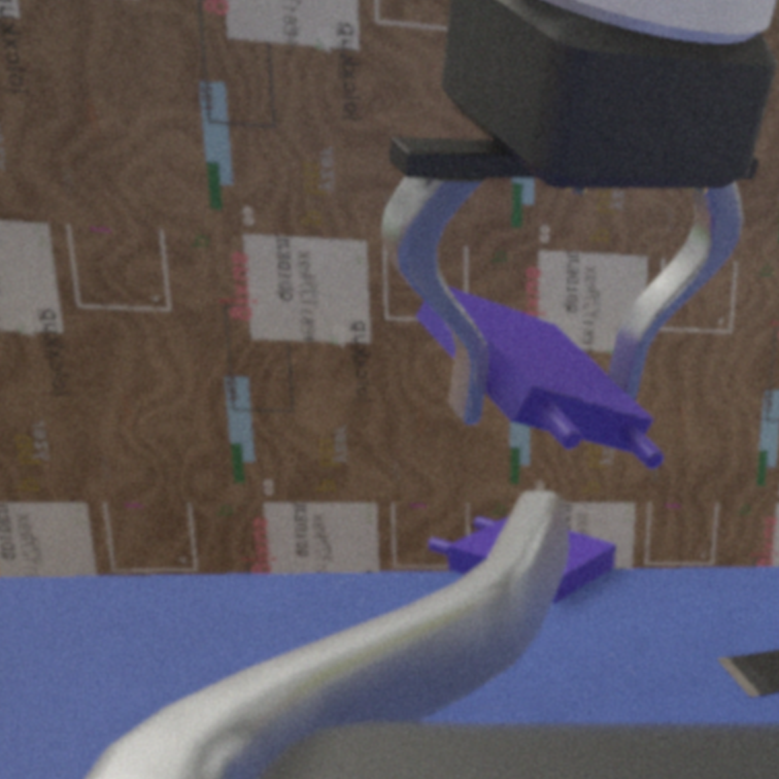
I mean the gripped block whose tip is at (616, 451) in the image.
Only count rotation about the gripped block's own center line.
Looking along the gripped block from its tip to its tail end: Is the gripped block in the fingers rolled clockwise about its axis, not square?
Yes
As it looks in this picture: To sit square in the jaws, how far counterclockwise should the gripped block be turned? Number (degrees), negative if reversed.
22
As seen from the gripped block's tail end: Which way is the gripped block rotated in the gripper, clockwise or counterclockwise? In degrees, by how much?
22° counterclockwise
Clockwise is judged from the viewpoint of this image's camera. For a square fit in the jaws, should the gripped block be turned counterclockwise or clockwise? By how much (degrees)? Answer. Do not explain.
22° counterclockwise
